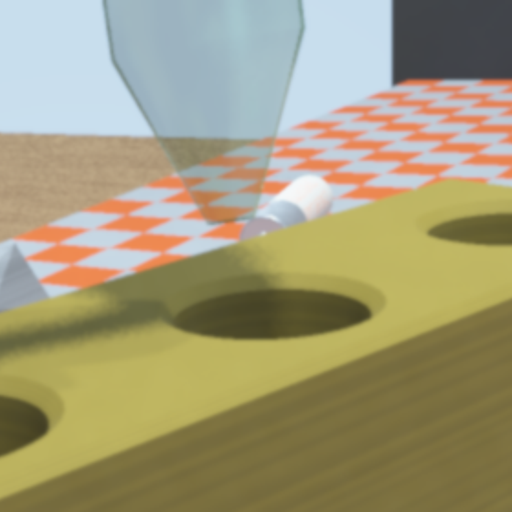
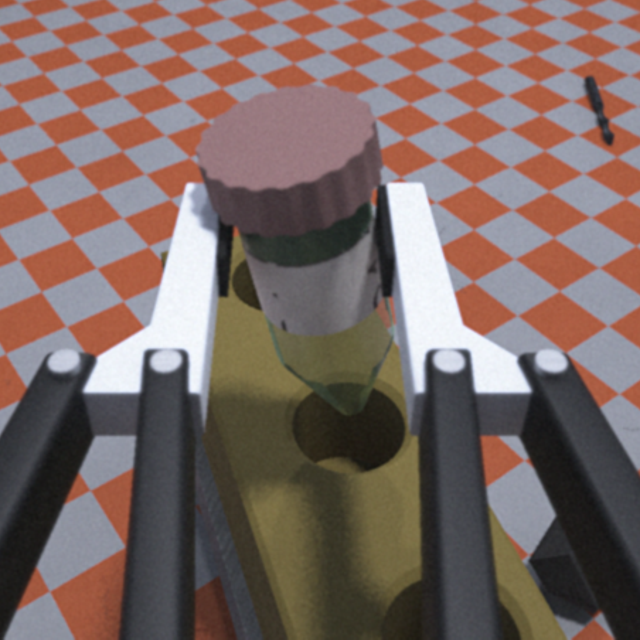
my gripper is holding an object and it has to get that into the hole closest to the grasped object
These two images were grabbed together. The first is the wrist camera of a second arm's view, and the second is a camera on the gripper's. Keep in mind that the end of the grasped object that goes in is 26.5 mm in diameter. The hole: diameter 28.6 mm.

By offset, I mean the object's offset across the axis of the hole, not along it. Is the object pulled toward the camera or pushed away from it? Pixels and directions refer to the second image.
pulled

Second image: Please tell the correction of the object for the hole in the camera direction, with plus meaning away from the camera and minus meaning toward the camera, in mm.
+6 mm

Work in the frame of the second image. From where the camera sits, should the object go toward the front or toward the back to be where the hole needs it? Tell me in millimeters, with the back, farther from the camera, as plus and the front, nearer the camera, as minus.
+6 mm

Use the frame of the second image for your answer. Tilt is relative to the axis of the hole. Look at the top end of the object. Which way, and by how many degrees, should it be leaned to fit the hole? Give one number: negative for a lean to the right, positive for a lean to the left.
-11.1°

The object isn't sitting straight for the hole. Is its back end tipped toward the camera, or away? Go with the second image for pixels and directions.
Toward

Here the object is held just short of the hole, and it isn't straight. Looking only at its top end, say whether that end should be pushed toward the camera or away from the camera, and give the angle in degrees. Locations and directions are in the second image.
Away from the camera, 1.7°
